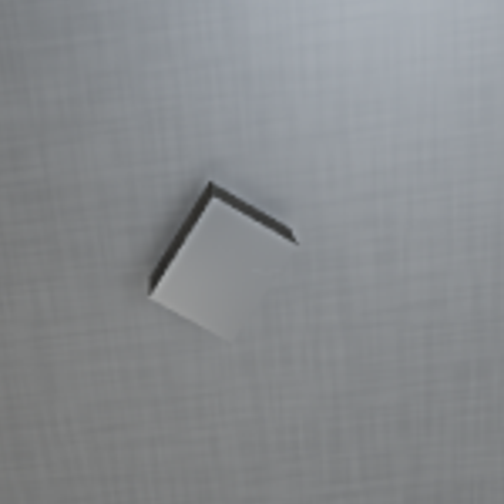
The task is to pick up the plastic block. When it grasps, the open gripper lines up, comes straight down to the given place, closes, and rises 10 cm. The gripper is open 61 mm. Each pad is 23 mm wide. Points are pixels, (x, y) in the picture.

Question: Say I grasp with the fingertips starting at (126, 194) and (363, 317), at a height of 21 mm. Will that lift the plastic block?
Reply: No
